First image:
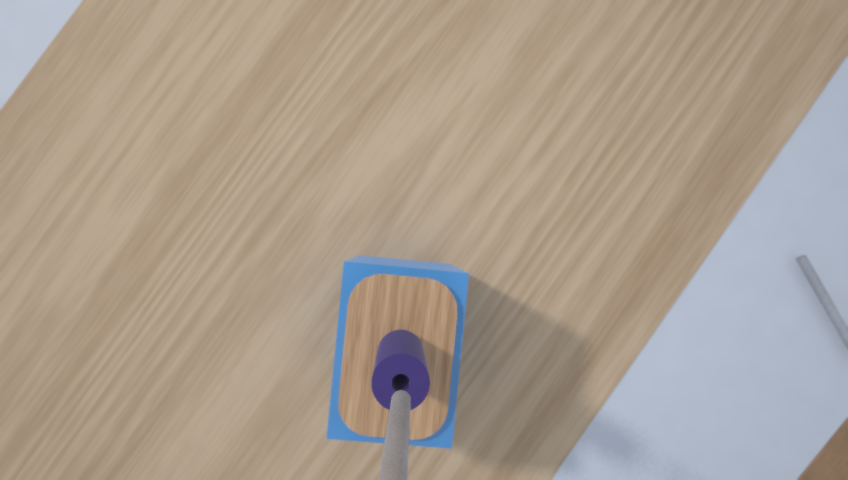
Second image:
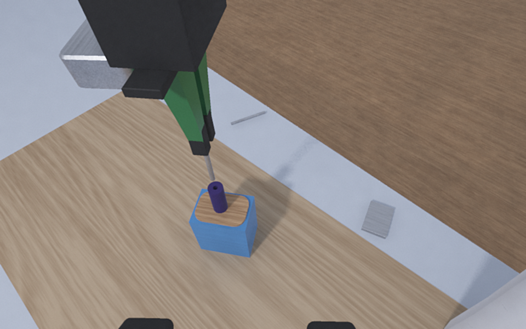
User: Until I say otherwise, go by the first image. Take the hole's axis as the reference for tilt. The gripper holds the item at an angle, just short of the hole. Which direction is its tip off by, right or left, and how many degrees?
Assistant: Right, 2 degrees
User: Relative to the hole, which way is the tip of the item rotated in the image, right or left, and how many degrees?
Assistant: Right, 2 degrees
